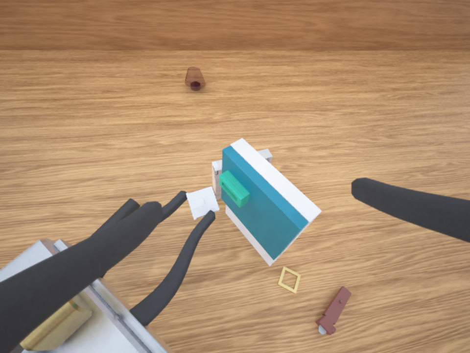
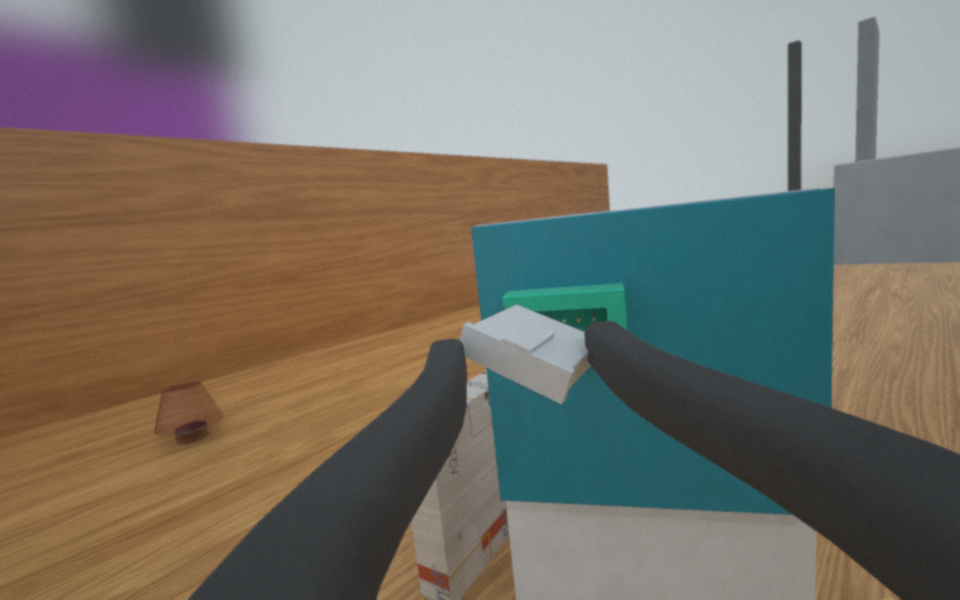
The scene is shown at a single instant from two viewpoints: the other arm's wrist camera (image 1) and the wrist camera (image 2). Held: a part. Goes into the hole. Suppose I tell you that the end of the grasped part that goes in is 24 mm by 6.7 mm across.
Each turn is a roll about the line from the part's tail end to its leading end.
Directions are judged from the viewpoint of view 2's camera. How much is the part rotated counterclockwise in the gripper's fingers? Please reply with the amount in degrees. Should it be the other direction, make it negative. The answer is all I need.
-22
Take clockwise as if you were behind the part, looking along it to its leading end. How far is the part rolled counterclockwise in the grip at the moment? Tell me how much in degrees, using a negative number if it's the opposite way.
-22
